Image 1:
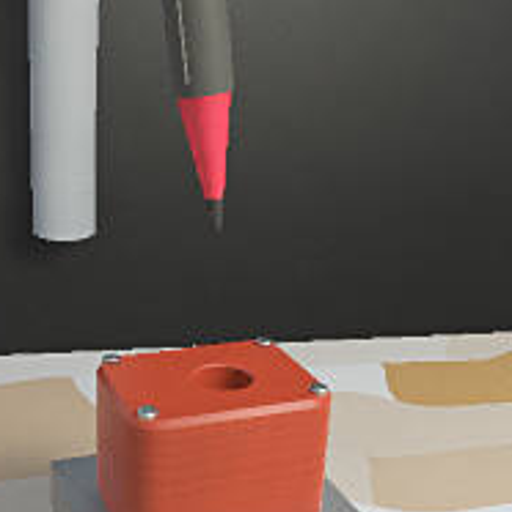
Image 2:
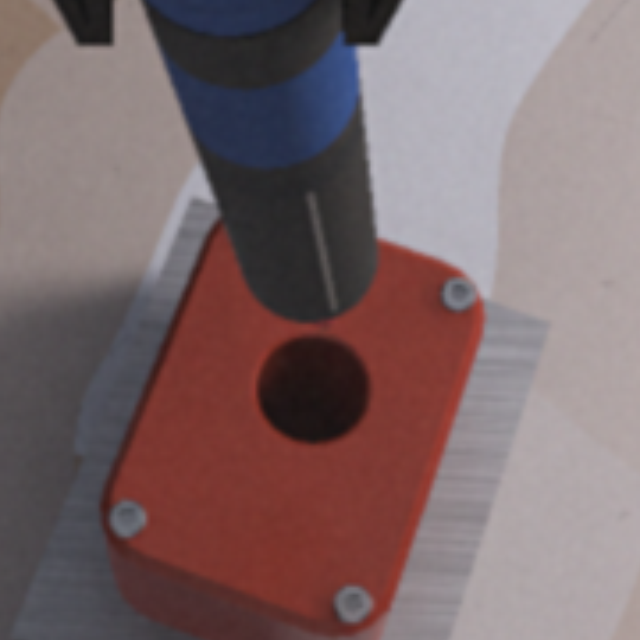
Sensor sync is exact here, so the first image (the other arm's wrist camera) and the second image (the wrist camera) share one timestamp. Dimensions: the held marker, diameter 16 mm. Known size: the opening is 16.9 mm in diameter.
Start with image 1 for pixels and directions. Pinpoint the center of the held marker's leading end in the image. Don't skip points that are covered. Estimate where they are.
[217, 229]
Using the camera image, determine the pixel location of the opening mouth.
[223, 376]
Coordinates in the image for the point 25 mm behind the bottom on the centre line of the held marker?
[207, 137]
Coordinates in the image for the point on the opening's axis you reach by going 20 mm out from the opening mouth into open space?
[226, 312]
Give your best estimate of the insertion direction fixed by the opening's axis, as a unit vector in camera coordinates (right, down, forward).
[-0.01, 0.95, 0.31]
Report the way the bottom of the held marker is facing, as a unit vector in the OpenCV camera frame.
[0.13, 0.95, 0.30]
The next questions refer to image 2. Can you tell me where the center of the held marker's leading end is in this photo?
[325, 323]
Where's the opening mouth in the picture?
[311, 388]
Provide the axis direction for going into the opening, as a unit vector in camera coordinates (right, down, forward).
[0.00, 0.45, 0.89]
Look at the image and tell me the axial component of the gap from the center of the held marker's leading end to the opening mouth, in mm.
45
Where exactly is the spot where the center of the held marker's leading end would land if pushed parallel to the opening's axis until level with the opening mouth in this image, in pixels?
[312, 419]
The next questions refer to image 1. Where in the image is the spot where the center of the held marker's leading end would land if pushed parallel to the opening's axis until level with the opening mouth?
[210, 381]
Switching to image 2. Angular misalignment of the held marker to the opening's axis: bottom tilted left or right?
Right
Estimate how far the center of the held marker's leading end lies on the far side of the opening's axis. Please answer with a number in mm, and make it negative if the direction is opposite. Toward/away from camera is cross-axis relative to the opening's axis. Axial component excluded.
-5
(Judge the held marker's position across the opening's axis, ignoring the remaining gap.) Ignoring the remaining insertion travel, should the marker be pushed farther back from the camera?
Yes.
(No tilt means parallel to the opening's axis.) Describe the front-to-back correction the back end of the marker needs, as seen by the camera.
Leaning away from the camera
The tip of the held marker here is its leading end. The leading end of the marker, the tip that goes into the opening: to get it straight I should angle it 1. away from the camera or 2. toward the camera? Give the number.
2
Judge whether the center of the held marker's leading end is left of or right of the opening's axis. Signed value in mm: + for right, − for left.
1
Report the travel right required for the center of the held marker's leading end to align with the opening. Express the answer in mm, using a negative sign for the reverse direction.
-1
